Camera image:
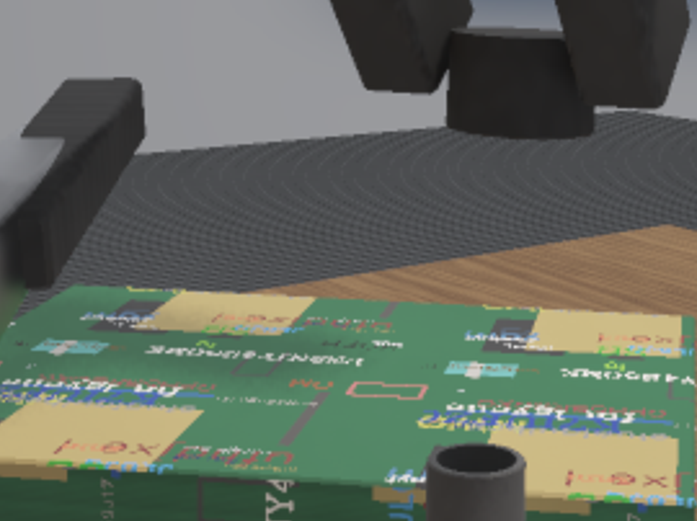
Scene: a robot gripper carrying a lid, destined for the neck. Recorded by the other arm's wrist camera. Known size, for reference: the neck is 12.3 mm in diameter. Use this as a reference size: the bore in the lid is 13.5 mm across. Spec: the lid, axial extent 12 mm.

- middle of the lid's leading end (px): (519, 129)
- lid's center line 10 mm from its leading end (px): (524, 47)
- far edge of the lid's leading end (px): (519, 120)
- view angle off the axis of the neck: 70 degrees
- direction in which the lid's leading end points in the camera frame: [-0.05, 1.00, 0.04]
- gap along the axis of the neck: 41.2 mm
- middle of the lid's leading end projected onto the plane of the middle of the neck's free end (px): (512, 462)
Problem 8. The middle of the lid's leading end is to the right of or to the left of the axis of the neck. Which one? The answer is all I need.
right
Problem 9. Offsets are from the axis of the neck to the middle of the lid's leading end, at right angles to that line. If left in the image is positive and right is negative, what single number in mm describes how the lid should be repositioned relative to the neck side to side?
+4.4 mm
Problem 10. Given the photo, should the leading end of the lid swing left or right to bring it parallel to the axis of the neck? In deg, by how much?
right, 2 degrees
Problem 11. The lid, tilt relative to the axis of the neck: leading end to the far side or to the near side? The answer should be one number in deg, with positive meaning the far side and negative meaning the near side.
0
